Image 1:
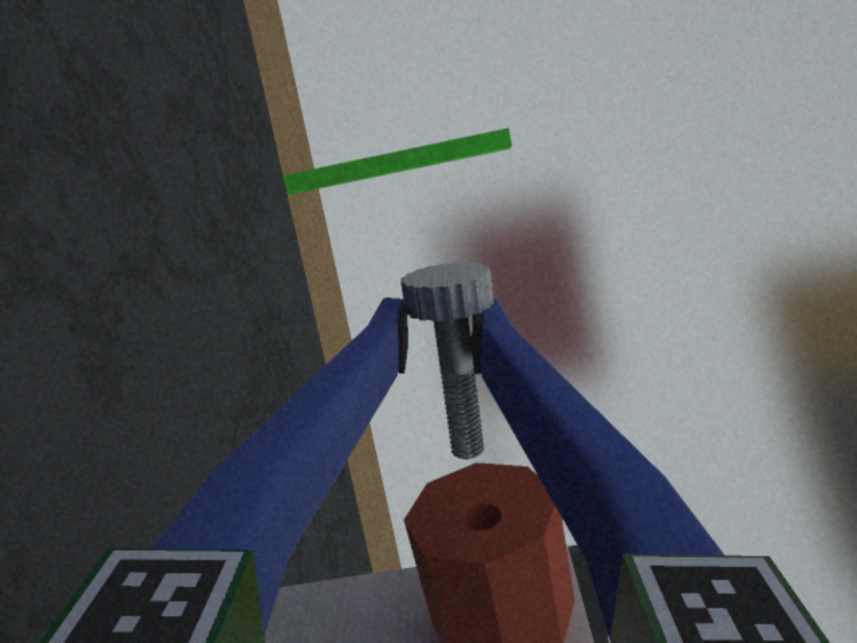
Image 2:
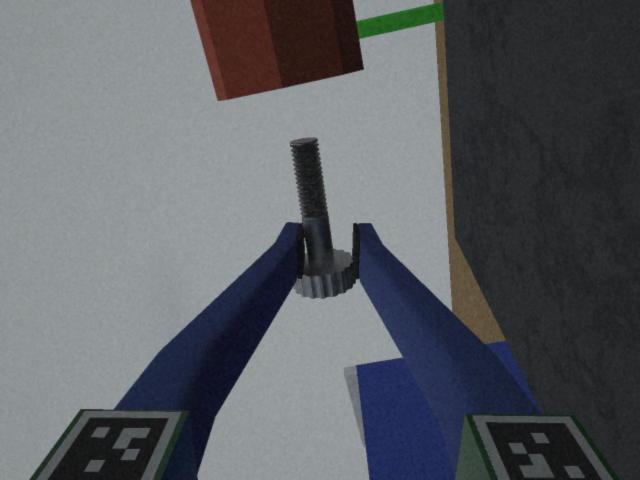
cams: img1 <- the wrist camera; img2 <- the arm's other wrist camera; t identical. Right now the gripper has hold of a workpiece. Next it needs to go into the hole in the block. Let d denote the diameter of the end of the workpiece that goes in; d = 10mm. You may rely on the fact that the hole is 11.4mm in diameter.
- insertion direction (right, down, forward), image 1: [0.20, 0.91, 0.36]
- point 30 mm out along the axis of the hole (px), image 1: [463, 429]
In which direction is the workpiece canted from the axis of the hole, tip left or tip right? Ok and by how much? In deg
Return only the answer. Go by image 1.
left, 4°
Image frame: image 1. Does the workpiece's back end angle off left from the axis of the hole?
no
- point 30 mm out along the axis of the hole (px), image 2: [308, 181]
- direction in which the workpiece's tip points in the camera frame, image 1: [0.13, 0.93, 0.34]
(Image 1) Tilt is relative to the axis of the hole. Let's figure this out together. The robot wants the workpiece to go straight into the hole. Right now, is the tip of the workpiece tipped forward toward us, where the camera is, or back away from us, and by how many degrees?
Forward toward us, 2 degrees.
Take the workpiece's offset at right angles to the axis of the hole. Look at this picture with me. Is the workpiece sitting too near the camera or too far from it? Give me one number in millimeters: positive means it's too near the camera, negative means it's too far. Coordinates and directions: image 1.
-8.2 mm
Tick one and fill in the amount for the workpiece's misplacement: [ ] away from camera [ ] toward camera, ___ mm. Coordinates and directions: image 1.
Away from camera, 8.2 mm
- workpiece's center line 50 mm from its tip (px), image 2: [323, 273]
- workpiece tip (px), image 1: [468, 450]
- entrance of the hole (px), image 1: [482, 516]
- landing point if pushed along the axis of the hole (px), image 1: [478, 499]
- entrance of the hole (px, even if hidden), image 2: [287, 86]
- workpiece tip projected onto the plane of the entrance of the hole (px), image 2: [291, 85]
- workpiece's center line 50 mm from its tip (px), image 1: [446, 288]
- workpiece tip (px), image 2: [303, 140]
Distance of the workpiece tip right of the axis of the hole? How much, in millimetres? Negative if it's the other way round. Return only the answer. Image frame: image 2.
1.3
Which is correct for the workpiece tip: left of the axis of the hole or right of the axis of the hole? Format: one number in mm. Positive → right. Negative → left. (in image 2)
1.3
